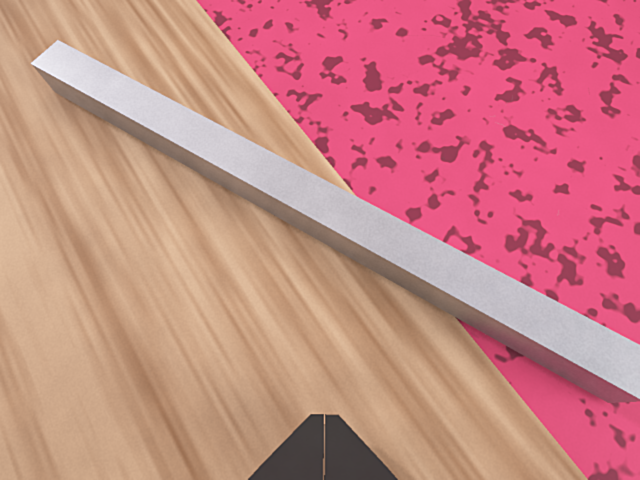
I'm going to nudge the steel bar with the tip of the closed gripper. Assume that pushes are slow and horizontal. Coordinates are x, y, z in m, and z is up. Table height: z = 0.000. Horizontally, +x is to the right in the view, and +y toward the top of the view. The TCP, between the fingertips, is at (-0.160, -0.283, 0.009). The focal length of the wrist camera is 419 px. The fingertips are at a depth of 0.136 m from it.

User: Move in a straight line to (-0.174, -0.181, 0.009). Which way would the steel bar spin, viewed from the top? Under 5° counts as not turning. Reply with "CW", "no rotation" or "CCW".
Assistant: no rotation
